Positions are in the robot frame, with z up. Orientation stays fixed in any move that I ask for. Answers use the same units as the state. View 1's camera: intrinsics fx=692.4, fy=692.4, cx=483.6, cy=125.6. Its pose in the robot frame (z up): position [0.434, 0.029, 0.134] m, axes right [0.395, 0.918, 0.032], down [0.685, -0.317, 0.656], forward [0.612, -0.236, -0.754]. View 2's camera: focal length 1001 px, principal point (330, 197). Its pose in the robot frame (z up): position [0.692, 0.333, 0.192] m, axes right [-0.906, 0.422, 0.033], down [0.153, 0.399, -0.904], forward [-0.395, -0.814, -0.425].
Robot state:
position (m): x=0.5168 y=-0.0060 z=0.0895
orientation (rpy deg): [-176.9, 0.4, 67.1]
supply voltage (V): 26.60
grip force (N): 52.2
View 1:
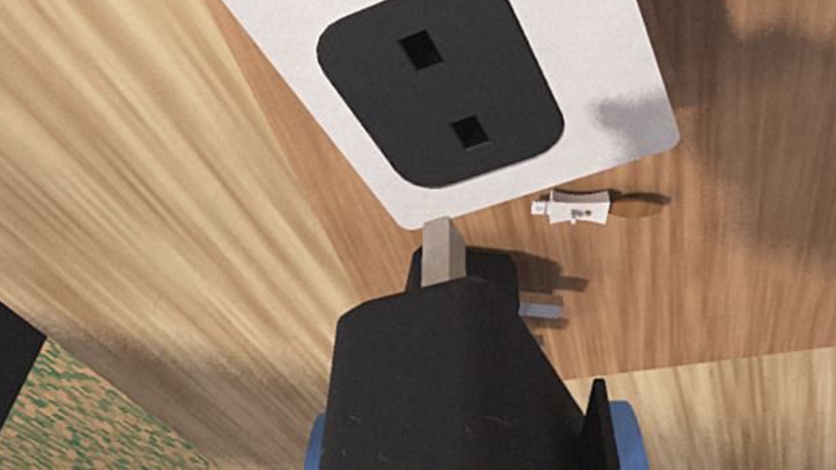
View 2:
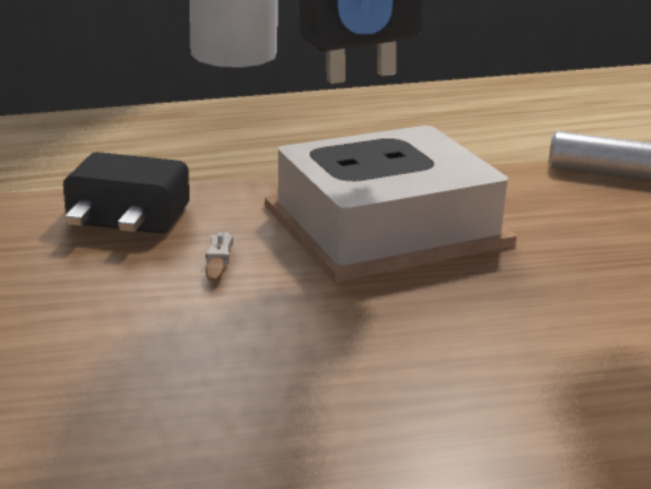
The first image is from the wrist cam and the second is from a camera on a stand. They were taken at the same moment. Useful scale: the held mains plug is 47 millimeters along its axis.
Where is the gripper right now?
x=0.5168 y=-0.0060 z=0.0895

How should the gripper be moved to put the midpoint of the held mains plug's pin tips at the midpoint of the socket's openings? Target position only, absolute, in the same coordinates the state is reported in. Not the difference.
x=0.5096 y=-0.0072 z=0.0529
